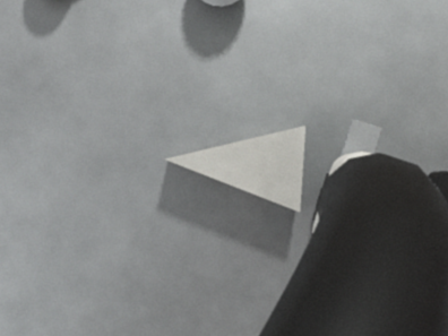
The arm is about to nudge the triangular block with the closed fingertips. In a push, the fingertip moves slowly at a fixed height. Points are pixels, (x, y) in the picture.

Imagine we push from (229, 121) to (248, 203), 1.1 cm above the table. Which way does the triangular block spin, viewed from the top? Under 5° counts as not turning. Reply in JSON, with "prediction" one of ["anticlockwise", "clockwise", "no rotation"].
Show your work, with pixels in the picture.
In the picture, it goes mostly down.
The center of mass is at (255, 166).
The push's line passes left of the center of mass.
Pushing down, left of the center of mass, turns it counterclockwise.
Answer: {"prediction": "anticlockwise"}
